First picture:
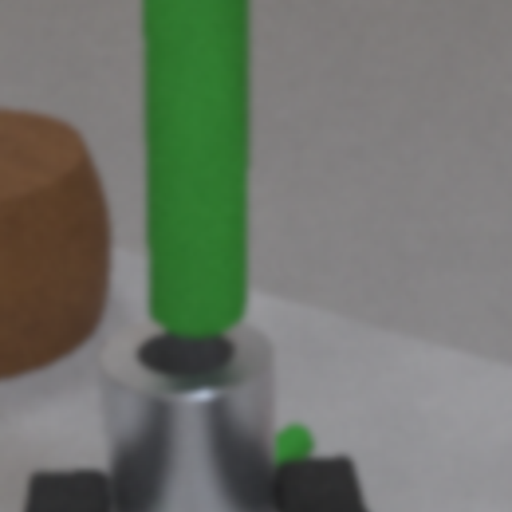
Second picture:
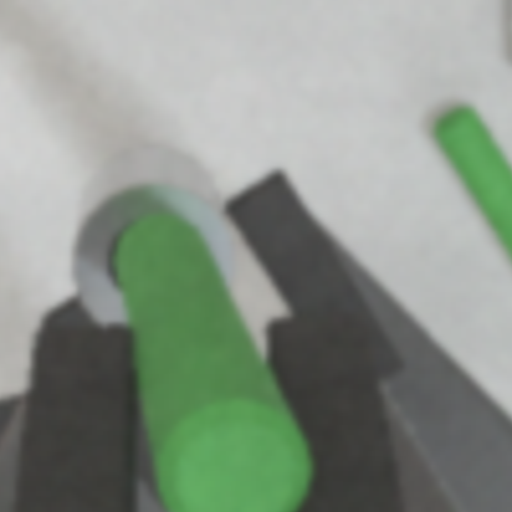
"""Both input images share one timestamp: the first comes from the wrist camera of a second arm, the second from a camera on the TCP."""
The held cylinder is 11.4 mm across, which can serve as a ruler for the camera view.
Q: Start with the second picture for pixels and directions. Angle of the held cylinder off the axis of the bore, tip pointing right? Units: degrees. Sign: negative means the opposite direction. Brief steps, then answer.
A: Tip at (162, 257)
50 mm back along its center line: (198, 366)
If it were straight, that would be at (171, 367)
The difference has a component of 26.7 px right
At about 10.85 px/mm, that's 26.7 / 10.85 = 2.5 mm
Its tail end leans asin(2.5 / 50) = 3° that way, so its tip points left
=> -3

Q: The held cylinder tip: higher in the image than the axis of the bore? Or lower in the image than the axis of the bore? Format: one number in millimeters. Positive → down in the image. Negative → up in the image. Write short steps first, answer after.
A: Tip at (162, 257), bore at (153, 262)
Gap along the axis ≈ 3.8 mm
Pushed straight in, it lands at (161, 251)
Its miss has a component of 11.3 px up in the image
Scale that way ≈ 7.83 px/mm
Offset = 11.3 / 7.83 = 1.4 mm
=> -1.4
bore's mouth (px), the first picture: (185, 351)
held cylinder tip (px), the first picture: (197, 319)
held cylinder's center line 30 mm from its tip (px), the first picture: (196, 70)
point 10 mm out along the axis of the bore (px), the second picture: (155, 280)
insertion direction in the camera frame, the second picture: [-0.01, 0.01, 1.00]
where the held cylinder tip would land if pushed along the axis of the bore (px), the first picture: (198, 348)

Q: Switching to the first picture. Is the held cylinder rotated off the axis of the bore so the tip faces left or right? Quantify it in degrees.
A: left, 2°

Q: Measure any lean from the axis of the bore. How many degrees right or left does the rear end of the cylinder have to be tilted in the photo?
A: 2° left.
